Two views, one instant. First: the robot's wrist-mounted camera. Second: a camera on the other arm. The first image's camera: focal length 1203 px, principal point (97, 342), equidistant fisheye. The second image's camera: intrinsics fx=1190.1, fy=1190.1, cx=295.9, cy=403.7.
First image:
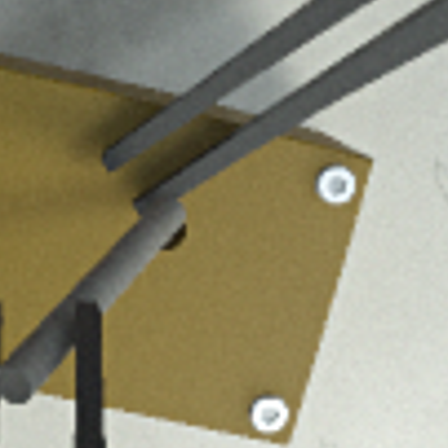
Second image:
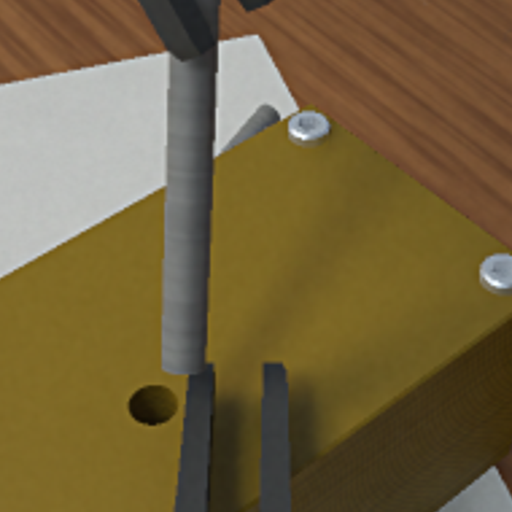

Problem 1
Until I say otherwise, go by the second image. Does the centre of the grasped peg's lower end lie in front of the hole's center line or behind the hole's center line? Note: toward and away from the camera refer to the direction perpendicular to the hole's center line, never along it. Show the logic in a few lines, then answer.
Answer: The second image: tip at (183, 366), hole at (153, 404)
The first image: tip at (169, 212), hole at (166, 231)
Let g be the gap along the axis, d the offset away from the second image's camera, and s the offset to the right in the second image
s ≈ 4.1 mm
In the second image it looks 4.1 mm out along the axis: 0.61 g + 0.79 d - 0.02 s = 4.1
In the first image it looks 1.7 mm across the axis (right is positive): -0.96 d - 0.29 s = 1.7
Solving: g = 10.8 mm, d = -3.0 mm
=> in front
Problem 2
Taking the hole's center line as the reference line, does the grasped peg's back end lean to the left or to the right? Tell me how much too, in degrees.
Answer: 7° right
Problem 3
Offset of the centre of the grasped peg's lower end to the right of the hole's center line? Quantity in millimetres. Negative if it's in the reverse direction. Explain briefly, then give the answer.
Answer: Tip at (183, 366), hole at (153, 404)
Gap along the axis ≈ 10.7 mm
Pushed straight in, it lands at (188, 420)
Its miss has a component of 32.8 px to the right
Scale that way ≈ 7.96 px/mm
Offset = 32.8 / 7.96 = 4.1 mm
=> 4.1
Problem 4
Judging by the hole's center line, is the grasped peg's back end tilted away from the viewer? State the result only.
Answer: yes
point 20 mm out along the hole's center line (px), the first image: (179, 257)
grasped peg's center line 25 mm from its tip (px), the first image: (102, 285)
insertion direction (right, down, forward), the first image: [-0.04, -0.28, 0.96]
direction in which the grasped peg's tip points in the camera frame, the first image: [0.40, -0.48, 0.78]
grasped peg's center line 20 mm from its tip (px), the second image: (188, 200)
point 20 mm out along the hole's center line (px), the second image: (140, 298)
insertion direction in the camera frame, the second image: [-0.02, 0.60, 0.80]
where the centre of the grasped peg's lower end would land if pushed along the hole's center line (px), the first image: (162, 200)
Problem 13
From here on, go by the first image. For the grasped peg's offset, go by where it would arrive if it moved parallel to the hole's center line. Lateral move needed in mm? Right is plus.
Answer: 0.6 mm
